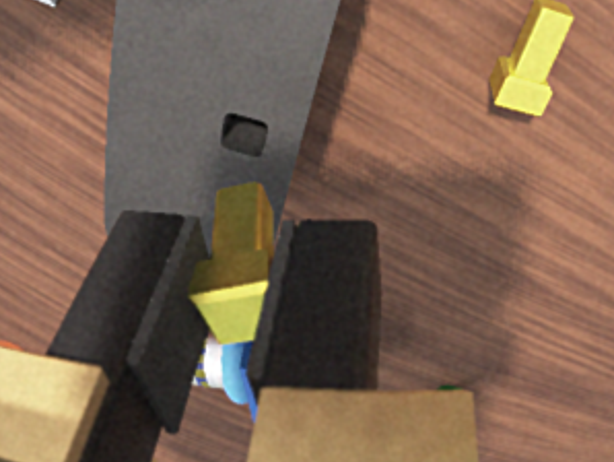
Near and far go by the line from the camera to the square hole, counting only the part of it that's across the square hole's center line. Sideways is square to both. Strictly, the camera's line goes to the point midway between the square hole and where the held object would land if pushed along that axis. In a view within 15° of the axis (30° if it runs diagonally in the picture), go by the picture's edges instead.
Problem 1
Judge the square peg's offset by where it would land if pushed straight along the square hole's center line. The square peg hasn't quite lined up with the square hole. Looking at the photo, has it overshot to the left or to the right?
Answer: It has overshot to the right.
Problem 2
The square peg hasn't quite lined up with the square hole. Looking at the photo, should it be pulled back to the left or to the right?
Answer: It should be pulled back to the left.
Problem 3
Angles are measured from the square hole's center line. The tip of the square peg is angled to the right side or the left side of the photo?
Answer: It is angled to the left side.
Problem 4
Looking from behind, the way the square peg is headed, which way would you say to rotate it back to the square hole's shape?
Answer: Clockwise.
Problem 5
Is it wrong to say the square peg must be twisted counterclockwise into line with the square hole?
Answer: Yes
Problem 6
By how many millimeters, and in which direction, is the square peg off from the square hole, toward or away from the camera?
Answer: 2.7 mm away from the camera
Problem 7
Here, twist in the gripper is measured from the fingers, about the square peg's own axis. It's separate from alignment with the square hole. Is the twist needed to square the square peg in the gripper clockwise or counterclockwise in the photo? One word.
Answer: clockwise
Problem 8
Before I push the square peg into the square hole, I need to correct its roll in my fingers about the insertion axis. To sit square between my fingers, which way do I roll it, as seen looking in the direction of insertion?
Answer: Clockwise
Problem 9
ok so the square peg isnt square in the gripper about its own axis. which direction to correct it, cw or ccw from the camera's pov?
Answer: cw
